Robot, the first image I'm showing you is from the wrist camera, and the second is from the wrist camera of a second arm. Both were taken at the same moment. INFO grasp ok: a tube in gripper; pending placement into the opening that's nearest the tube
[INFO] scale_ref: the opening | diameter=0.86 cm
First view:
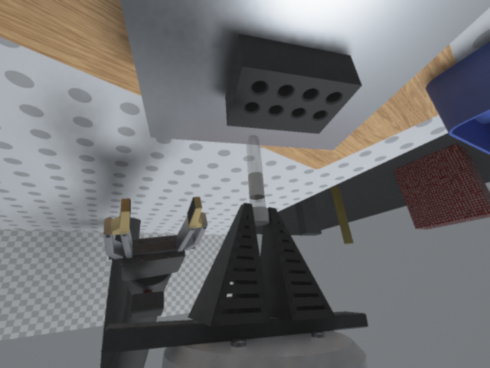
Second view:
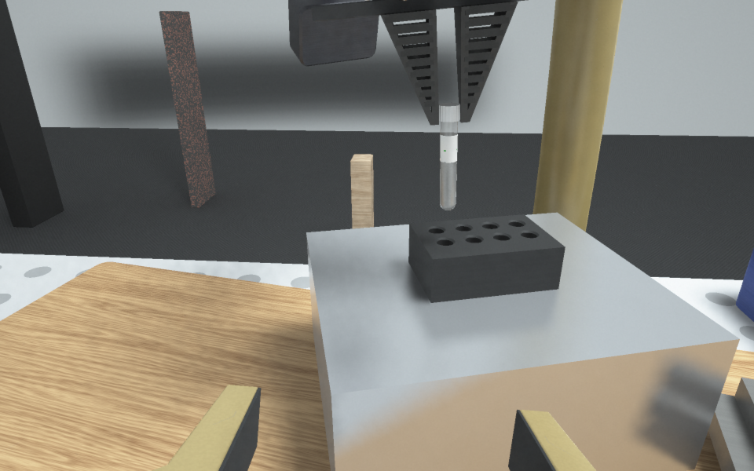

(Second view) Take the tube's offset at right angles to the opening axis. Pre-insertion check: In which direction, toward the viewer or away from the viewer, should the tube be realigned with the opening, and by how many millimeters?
Away from the viewer, 2.9 mm
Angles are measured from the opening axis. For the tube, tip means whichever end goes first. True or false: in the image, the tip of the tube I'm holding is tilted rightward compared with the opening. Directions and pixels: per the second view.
True
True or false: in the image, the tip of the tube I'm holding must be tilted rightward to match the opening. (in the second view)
False
